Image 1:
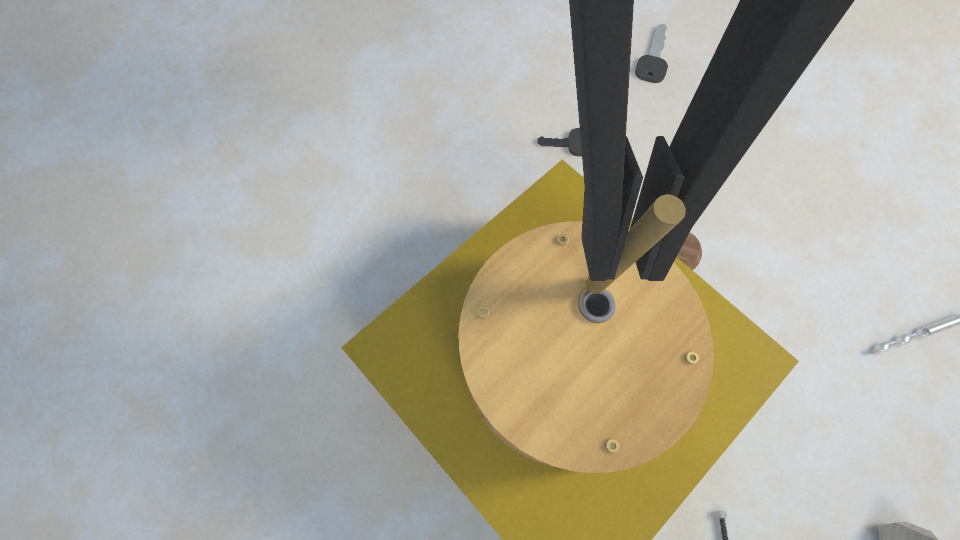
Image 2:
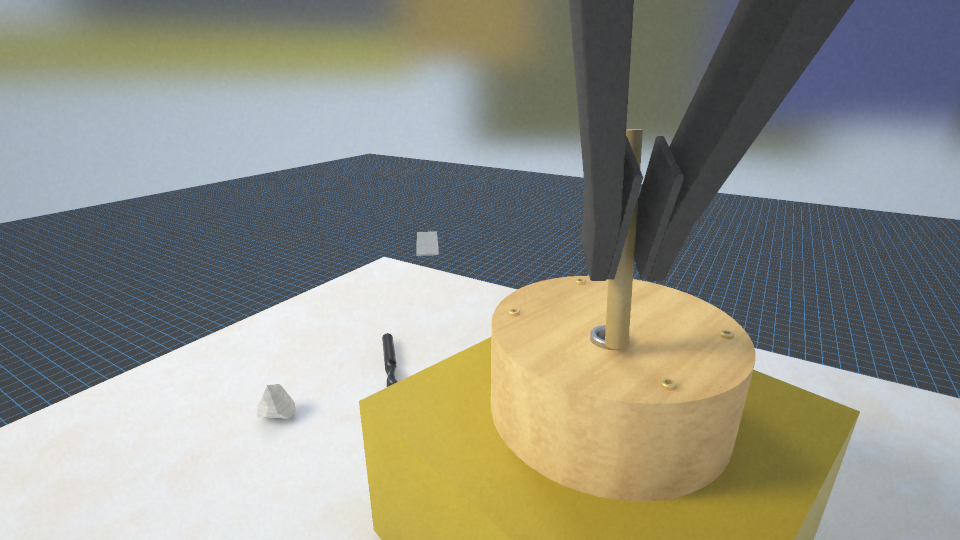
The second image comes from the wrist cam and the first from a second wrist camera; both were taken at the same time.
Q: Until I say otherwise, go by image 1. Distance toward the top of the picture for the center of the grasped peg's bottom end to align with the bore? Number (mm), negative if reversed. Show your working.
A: Tip at [595, 283], bore at [597, 303]
Gap along the axis ≈ 0.4 mm
Pushed straight in, it lands at [595, 284]
Its miss has a component of 19.7 px toward the top of the picture
Scale that way ≈ 2.67 px/mm
Offset = 19.7 / 2.67 = 7.4 mm
Final answer: -7.4

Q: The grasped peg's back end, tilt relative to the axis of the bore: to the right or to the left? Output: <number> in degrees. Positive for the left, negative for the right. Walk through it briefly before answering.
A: Tip at [595, 283]
50 mm back along its center line: [644, 234]
If it were straight, that would be at [636, 222]
The difference has a component of 6.4 px to the right
At about 3.82 px/mm, that's 6.4 / 3.82 = 1.7 mm
Its back end leans asin(1.7 / 50) = 2° that way, so its tip points to the left
Final answer: -2

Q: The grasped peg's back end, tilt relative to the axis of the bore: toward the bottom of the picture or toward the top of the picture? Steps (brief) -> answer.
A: Tip at [595, 283]
50 mm back along its center line: [644, 234]
If it were straight, that would be at [636, 222]
The difference has a component of 12.3 px toward the bottom of the picture
At about 3.48 px/mm, that's 12.3 / 3.48 = 3.5 mm
Its back end leans asin(3.5 / 50) = 4° that way, so its tip points toward the top of the picture
Final answer: down
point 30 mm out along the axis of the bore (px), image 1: [620, 275]
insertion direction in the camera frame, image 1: [0.00, 0.36, 0.93]
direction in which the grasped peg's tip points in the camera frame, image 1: [-0.03, 0.29, 0.96]
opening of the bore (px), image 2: [609, 333]
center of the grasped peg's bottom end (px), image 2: [616, 344]
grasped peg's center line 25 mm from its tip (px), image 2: [620, 270]
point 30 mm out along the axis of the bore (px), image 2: [619, 250]
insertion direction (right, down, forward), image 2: [0.00, 0.93, 0.37]
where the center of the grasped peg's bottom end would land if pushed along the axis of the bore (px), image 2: [616, 345]

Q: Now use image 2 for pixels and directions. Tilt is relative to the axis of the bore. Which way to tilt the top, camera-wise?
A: Toward the camera.

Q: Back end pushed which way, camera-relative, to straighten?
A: Toward the camera.
